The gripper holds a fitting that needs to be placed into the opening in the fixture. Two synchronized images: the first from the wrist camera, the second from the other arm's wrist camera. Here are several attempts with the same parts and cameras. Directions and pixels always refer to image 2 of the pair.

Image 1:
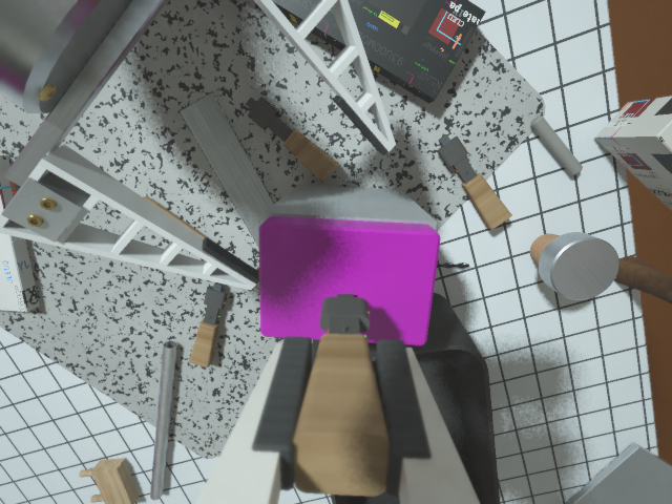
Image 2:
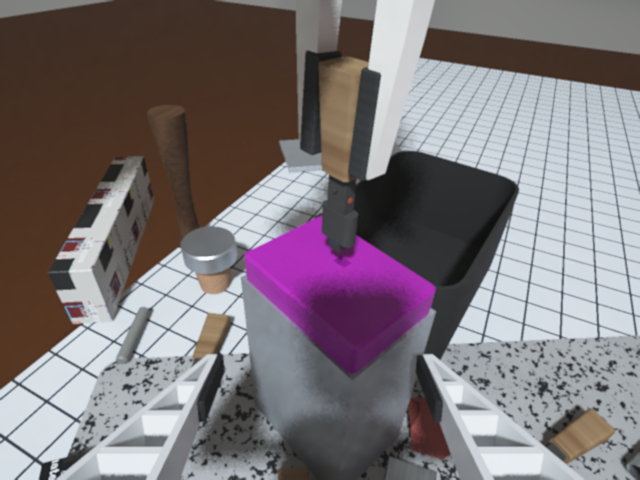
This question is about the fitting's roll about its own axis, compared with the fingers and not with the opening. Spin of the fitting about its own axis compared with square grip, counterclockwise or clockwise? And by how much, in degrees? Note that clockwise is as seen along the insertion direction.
1° counterclockwise
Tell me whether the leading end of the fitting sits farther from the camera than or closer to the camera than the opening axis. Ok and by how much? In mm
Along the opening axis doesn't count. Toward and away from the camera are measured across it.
5 mm closer
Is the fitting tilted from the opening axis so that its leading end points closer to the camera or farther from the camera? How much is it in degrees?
0°
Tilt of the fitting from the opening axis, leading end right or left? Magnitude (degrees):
0°

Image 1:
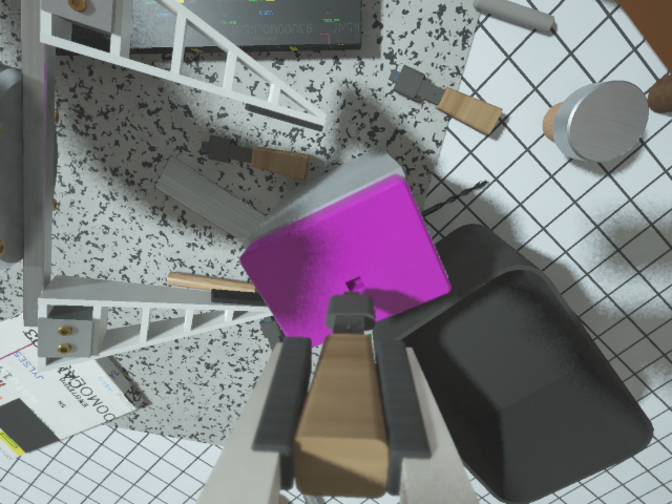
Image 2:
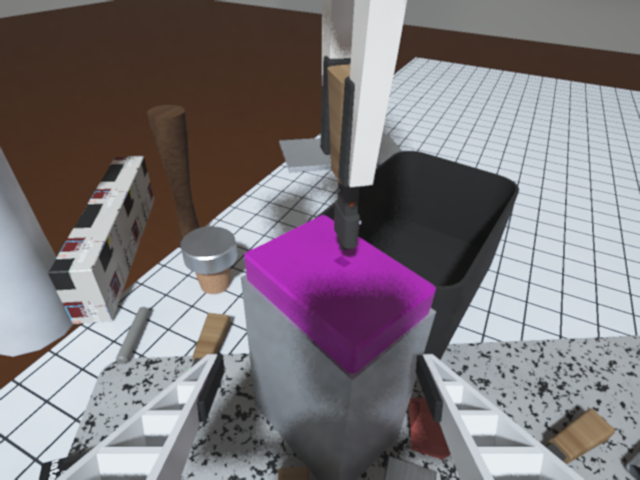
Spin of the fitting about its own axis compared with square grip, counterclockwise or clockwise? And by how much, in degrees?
3° counterclockwise
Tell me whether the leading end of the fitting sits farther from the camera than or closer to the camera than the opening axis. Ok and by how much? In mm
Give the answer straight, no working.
1 mm closer
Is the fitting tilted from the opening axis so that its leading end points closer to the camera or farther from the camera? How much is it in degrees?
2° farther
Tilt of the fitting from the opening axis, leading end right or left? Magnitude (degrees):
1° right

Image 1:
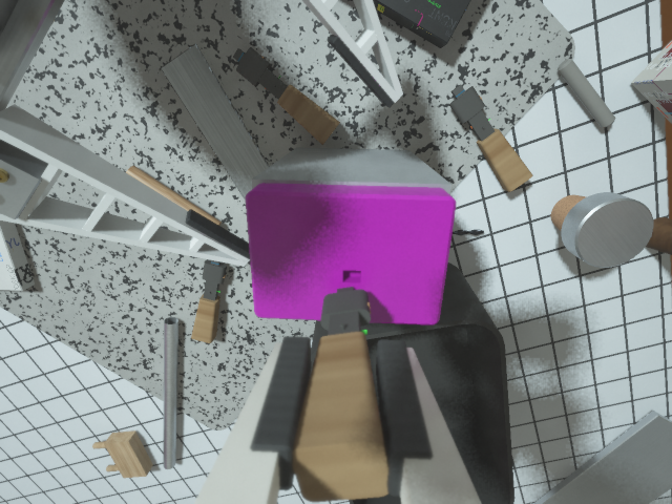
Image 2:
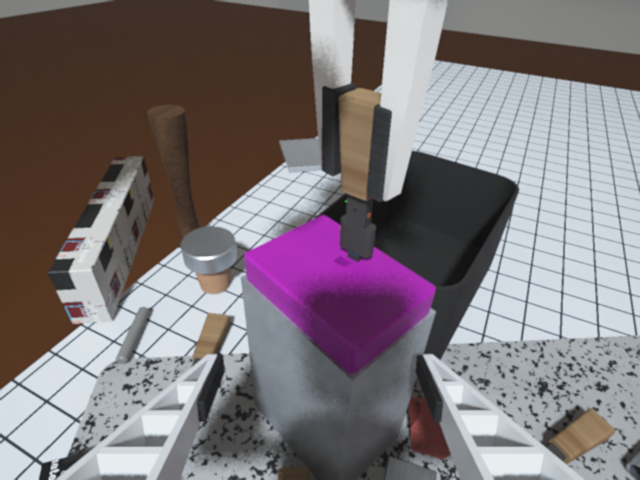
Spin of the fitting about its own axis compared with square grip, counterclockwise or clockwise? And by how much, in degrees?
11° counterclockwise
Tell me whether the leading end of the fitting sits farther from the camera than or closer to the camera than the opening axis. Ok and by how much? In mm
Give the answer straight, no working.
3 mm farther
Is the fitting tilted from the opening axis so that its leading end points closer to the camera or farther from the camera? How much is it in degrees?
1° farther
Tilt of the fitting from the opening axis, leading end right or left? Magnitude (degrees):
1° right

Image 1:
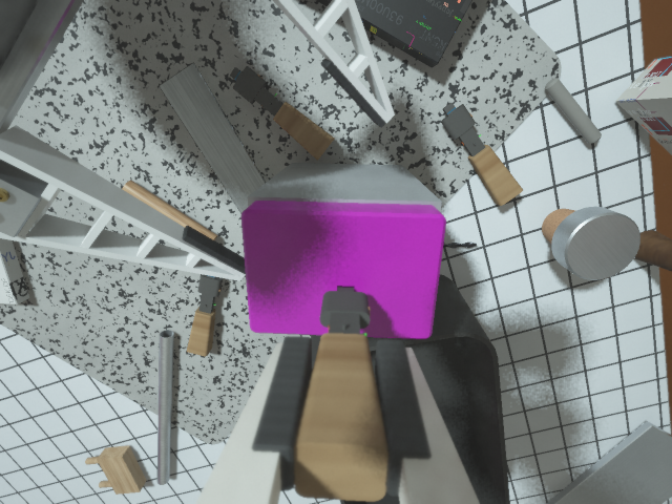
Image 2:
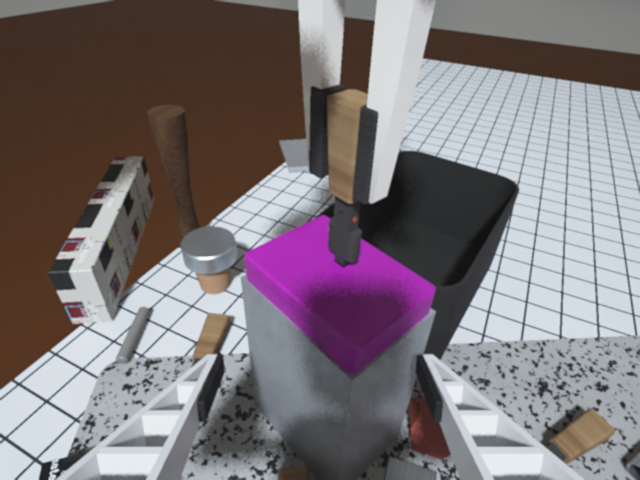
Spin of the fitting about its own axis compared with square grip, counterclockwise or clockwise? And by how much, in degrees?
0°
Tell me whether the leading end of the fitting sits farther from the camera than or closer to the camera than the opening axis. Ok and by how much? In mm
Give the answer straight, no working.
0 mm
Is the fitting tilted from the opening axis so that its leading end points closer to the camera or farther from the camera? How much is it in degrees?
0°
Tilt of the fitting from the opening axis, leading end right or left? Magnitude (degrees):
0°

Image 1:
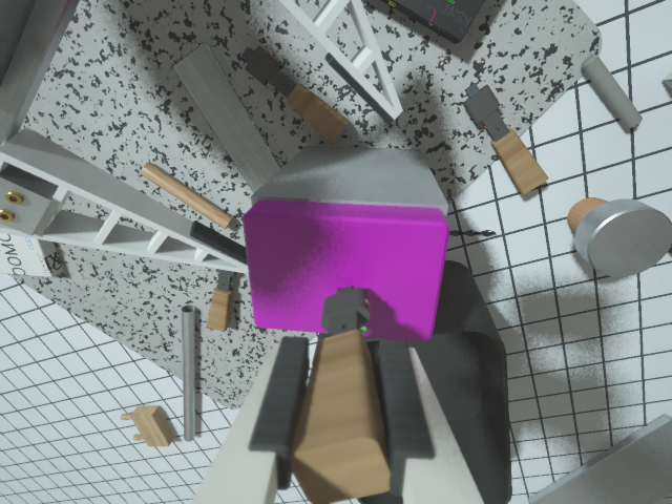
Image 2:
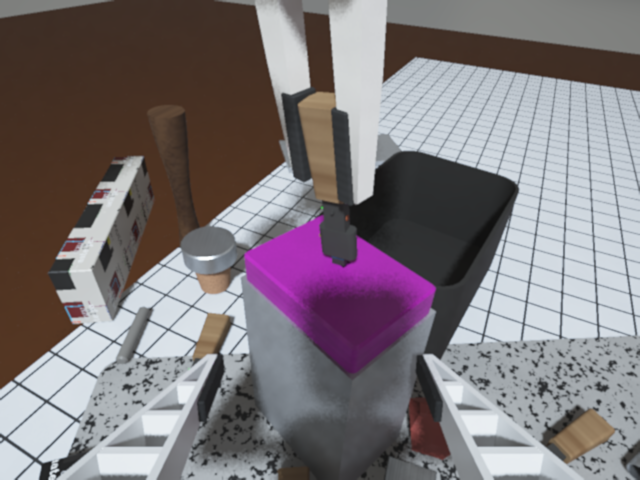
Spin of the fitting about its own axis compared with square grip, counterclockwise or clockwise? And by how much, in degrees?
21° counterclockwise
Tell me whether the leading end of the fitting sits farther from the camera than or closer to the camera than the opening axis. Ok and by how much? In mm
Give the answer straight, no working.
1 mm closer
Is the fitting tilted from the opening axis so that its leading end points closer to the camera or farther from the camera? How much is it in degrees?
1° farther
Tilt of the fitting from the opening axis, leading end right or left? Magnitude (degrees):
7° right
